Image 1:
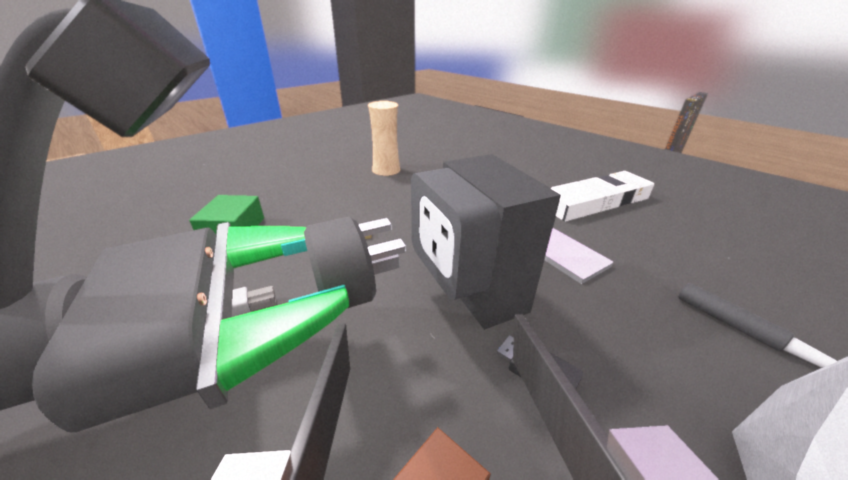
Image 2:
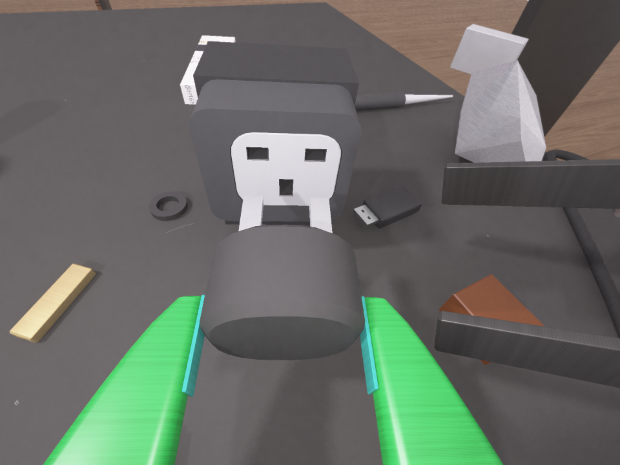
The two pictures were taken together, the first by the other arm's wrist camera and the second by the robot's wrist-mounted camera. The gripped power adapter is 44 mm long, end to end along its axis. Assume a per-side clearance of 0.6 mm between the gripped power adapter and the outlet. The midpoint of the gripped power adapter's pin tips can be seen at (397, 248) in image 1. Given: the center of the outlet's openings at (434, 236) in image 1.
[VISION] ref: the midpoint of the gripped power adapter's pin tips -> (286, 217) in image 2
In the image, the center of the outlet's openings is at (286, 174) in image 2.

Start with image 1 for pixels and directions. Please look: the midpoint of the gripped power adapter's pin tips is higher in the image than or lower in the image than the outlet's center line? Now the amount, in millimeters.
Lower, 1.6 mm
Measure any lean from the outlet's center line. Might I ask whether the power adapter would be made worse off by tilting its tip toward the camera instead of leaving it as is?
Yes
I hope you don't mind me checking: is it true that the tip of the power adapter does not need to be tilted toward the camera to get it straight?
Yes
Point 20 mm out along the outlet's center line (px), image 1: (401, 245)
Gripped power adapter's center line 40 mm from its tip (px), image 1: (322, 268)
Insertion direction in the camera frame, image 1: [0.91, -0.22, 0.35]
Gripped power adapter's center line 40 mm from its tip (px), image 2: (283, 326)
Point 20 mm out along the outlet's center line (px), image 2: (286, 210)
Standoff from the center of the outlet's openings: 22.0 mm
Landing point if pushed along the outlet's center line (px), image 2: (285, 178)
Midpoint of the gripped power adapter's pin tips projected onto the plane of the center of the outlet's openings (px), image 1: (434, 239)
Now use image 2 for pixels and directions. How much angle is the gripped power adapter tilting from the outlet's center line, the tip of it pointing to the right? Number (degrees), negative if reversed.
+1
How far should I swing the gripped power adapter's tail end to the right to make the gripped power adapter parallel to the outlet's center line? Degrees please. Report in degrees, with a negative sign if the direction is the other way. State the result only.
+1
